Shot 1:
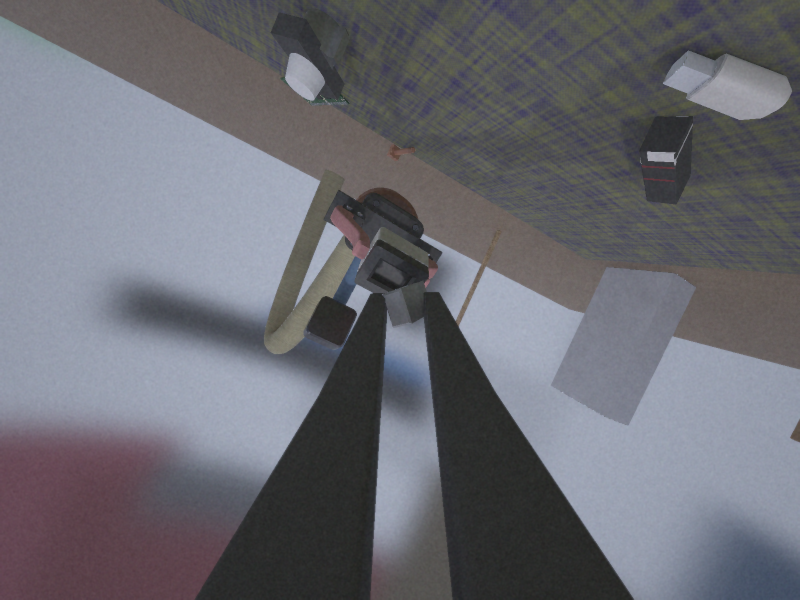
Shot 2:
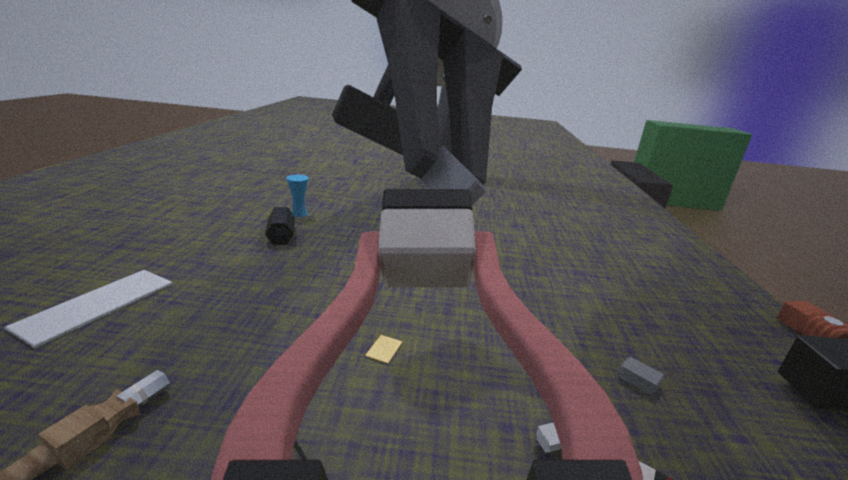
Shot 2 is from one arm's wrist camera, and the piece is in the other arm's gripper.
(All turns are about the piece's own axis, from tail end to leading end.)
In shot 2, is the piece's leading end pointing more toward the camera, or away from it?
Toward

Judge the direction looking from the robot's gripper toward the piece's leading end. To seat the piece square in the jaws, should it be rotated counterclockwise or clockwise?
Clockwise

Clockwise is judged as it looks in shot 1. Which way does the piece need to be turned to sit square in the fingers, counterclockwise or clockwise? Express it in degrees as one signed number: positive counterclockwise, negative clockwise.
-18
